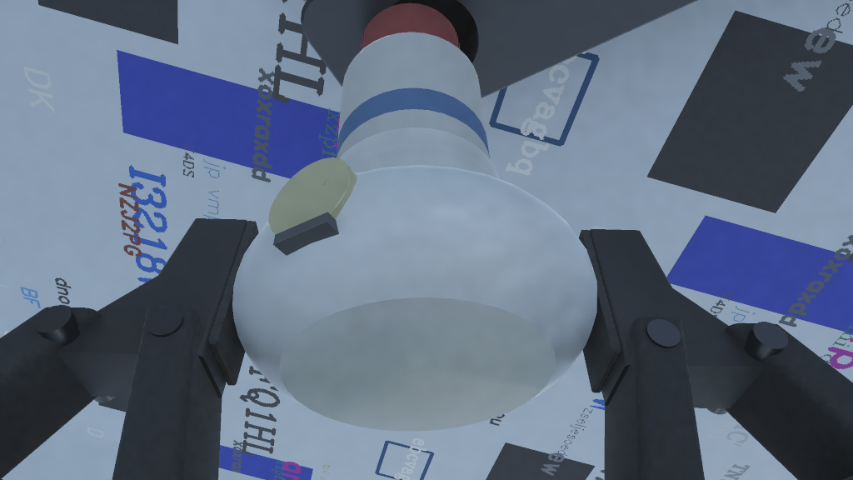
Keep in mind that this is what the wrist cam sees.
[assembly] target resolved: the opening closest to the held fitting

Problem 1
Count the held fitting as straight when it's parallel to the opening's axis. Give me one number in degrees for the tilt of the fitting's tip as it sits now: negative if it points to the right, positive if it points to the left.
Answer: +3°

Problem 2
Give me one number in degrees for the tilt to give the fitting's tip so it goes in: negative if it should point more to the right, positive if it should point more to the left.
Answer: -3°

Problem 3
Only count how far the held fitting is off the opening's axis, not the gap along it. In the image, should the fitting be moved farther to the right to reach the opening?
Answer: Yes

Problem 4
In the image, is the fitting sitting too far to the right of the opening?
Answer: No

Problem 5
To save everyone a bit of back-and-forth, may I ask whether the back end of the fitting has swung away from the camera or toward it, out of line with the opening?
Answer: Away

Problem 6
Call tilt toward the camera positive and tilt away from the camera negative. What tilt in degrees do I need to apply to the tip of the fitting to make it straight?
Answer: -2°

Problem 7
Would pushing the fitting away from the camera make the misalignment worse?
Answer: Yes

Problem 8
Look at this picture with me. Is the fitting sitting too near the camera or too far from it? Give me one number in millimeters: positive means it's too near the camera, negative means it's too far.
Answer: -1 mm

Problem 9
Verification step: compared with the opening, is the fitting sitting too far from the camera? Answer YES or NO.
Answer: YES
